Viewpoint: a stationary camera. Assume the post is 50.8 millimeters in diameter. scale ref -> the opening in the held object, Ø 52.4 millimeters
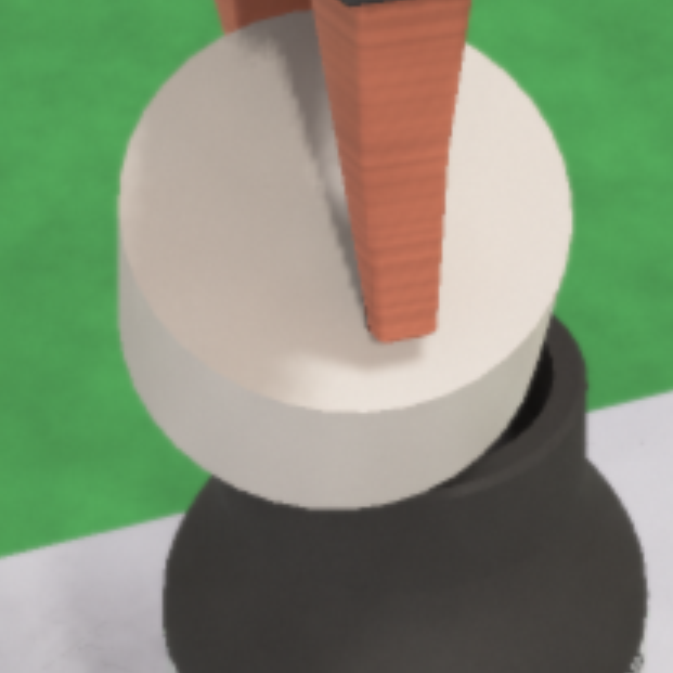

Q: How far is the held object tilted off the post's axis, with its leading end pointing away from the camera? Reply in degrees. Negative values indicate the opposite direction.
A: 27
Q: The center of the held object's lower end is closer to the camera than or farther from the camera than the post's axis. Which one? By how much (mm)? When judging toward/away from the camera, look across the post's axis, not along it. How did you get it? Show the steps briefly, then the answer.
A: Leading end at [331, 313], post at [399, 372]
Gap along the axis ≈ 12.8 mm
Pushed straight on, it lands at [334, 388]
Its miss has a component of 13.2 px closer to the camera
Scale that way ≈ 4.71 px/mm
Offset = 13.2 / 4.71 = 2.8 mm
Answer: Closer, 2.8 mm
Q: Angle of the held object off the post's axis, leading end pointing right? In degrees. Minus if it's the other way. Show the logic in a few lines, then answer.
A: Leading end at [331, 313]
30 mm back along its center line: [346, 210]
If it were straight, that would be at [322, 125]
The difference has a component of 21.3 px right
At about 8.08 px/mm, that's 21.3 / 8.08 = 2.6 mm
Its tail end leans asin(2.6 / 30) = 5° that way, so its leading end points left
Answer: -5
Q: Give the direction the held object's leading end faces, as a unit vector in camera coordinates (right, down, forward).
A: [-0.14, 0.44, 0.89]
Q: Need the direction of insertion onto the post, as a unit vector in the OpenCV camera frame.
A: [-0.01, 0.80, 0.60]
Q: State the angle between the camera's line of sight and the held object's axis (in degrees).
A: 25 degrees
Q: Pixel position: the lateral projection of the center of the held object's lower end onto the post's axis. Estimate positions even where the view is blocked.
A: [397, 297]
